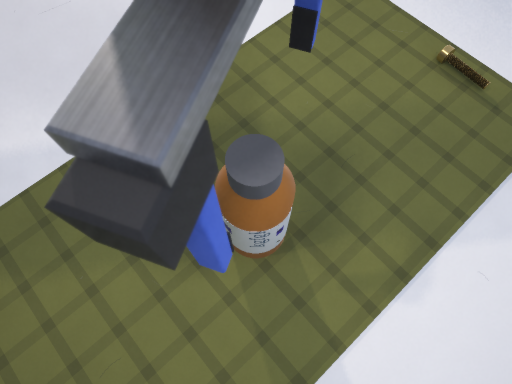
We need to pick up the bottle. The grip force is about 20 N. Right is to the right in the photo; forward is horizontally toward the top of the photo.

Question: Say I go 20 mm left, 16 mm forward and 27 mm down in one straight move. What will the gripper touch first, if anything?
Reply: Nothing
